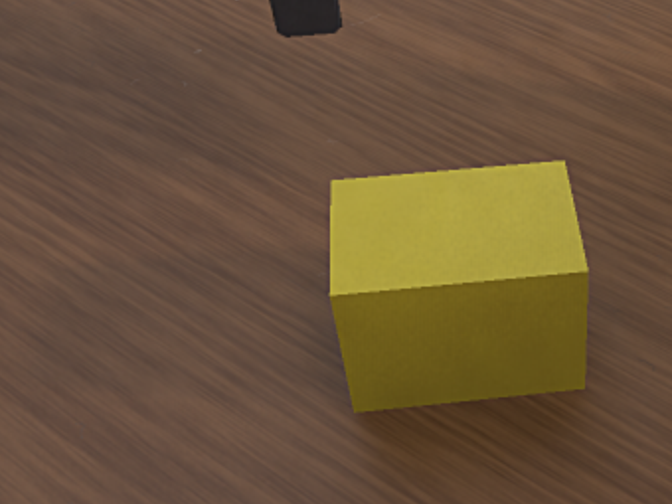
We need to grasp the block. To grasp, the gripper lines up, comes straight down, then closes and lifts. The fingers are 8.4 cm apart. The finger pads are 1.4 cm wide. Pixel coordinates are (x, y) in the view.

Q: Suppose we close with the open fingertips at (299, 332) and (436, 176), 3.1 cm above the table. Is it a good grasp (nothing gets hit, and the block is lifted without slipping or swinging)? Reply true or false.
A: false
